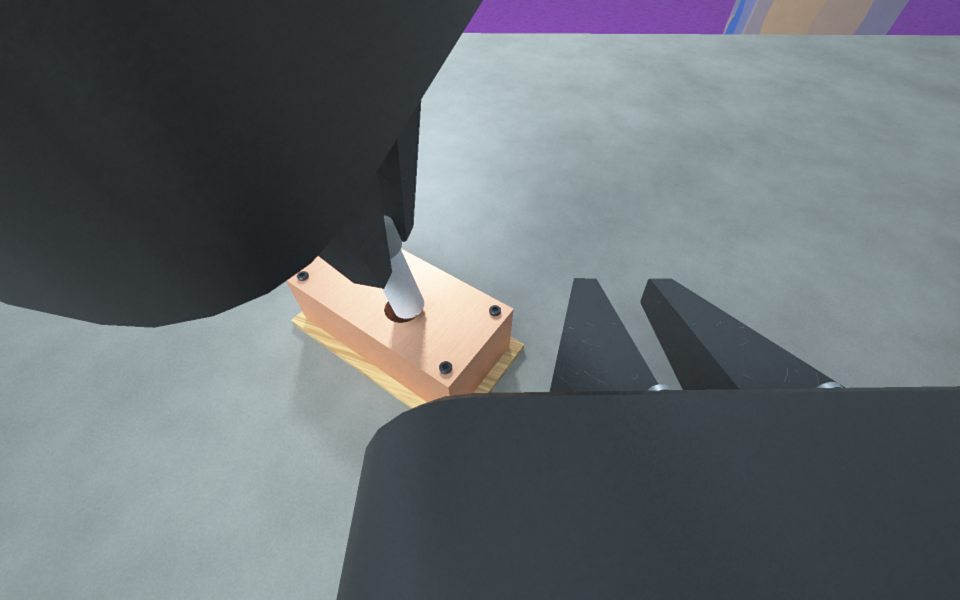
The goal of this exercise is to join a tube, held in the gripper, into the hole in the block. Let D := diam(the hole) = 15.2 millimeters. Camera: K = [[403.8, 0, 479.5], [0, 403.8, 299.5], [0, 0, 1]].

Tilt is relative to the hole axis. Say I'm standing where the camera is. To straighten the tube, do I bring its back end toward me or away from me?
Toward
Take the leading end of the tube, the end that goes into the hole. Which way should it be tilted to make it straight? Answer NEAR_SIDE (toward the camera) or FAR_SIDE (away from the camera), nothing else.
FAR_SIDE
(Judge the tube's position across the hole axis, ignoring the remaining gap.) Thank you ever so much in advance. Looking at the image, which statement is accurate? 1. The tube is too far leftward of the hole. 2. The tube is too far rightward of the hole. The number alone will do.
2
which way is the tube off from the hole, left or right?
right
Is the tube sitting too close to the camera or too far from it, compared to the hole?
Too close
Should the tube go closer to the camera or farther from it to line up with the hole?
Farther
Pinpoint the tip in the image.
x=410, y=307
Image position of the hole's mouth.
x=402, y=308
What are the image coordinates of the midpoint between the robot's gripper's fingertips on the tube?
x=385, y=255
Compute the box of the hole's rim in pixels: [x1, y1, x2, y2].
[384, 294, 421, 322]
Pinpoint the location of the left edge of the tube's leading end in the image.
x=396, y=312
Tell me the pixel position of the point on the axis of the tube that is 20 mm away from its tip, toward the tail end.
x=392, y=272
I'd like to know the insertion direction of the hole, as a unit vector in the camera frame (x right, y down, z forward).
[0.00, 0.64, 0.77]
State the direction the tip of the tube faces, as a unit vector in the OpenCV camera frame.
[0.20, 0.66, 0.73]
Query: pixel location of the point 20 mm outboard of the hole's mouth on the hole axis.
x=395, y=274
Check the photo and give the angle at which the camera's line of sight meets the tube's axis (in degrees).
46°
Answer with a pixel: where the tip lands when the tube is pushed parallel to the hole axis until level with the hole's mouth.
x=410, y=309
